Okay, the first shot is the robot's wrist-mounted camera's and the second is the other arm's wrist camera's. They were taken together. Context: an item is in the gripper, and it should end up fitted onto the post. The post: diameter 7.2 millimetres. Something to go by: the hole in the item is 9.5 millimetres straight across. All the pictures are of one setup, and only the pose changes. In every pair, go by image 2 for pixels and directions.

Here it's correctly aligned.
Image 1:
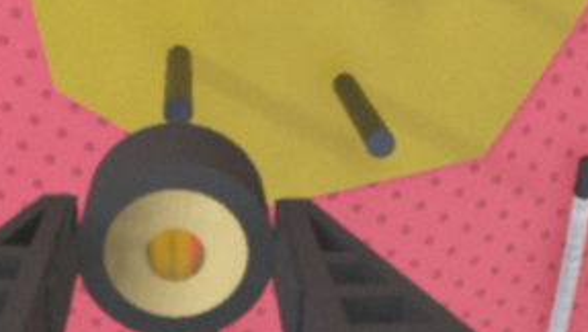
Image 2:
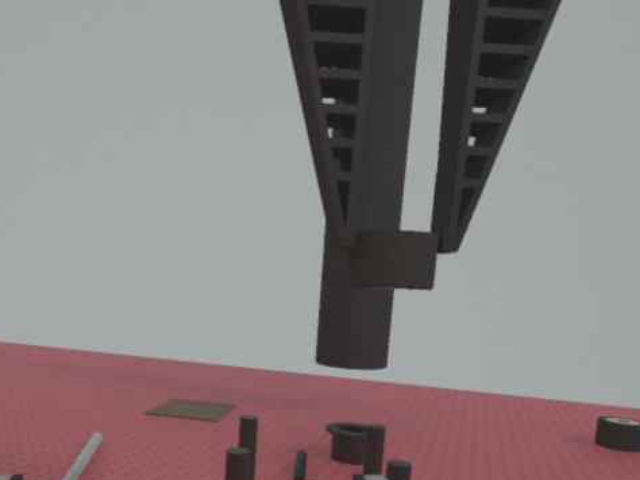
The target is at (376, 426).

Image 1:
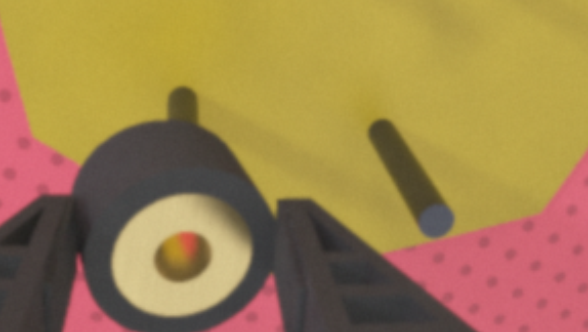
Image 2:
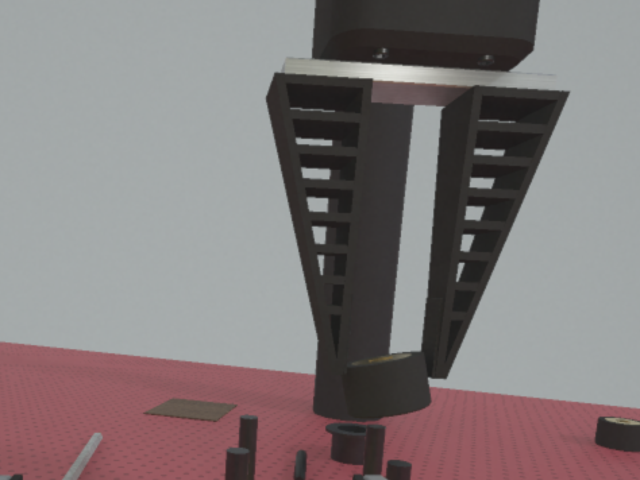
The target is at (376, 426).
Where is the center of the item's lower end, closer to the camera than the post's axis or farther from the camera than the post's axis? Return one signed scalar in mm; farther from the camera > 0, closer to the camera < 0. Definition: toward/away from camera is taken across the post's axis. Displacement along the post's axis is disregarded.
1.4
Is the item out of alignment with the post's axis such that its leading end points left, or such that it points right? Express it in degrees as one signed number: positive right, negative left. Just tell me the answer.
14

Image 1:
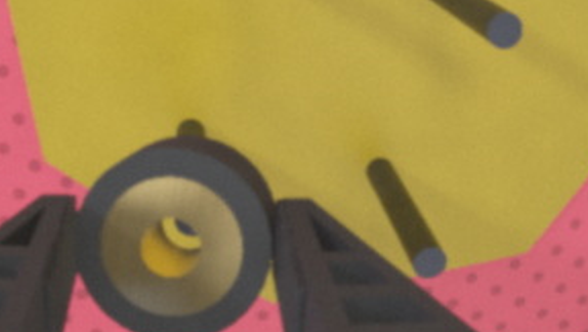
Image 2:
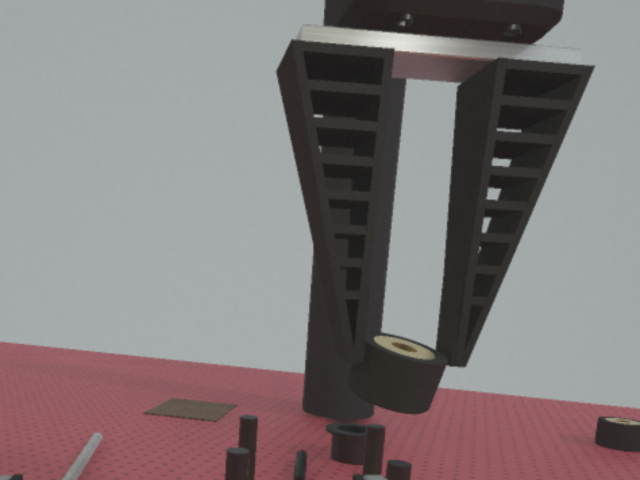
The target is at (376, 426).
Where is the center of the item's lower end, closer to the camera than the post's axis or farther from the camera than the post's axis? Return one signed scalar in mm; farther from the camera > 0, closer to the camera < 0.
-4.9
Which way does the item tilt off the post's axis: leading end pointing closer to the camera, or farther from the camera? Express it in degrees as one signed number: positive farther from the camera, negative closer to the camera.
9
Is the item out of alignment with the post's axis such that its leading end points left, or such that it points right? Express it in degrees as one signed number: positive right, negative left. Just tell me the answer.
-13

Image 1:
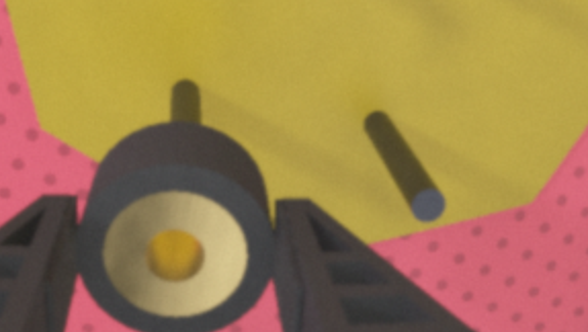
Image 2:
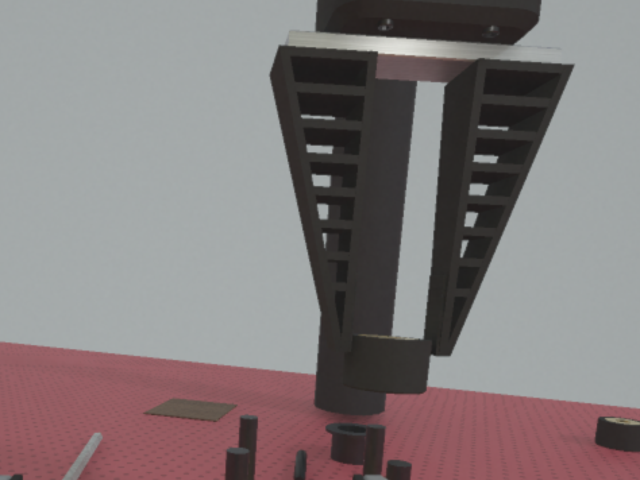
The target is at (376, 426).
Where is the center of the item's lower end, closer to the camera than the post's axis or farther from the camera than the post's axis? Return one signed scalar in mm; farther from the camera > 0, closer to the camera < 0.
0.7
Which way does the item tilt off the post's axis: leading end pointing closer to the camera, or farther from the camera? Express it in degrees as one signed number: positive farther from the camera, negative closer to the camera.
-2
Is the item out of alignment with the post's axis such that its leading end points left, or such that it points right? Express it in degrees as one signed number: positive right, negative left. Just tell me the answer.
-1

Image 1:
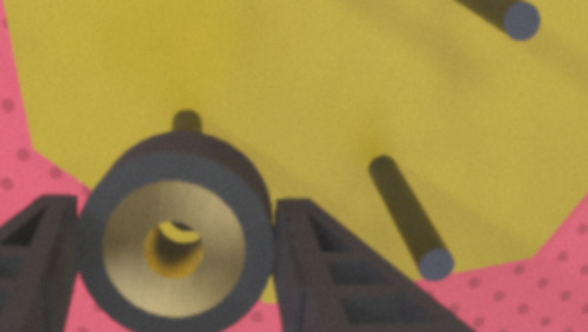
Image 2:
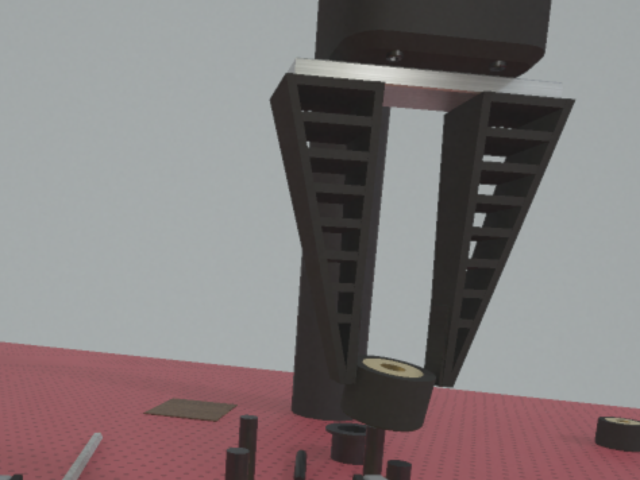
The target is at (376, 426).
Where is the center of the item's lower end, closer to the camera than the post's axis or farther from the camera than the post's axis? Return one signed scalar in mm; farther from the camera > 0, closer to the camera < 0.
-1.1
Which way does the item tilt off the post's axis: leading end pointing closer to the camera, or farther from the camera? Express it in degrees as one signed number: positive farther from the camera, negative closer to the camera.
6
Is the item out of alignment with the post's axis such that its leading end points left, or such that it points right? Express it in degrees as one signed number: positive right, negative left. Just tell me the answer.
-8

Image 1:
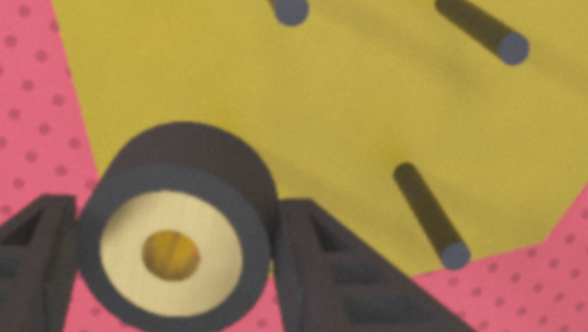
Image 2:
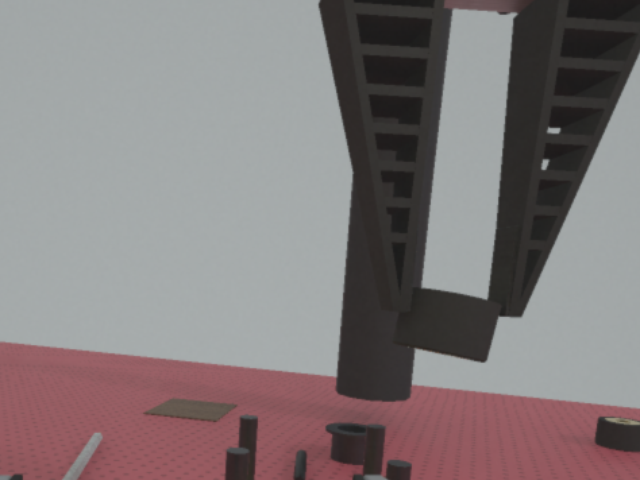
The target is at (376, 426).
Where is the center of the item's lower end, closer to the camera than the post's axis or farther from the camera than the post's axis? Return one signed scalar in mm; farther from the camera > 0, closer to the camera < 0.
-14.5
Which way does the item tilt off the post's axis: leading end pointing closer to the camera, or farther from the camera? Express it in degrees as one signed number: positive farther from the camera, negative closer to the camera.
-5
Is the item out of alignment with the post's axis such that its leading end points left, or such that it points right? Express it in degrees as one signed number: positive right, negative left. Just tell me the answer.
-8
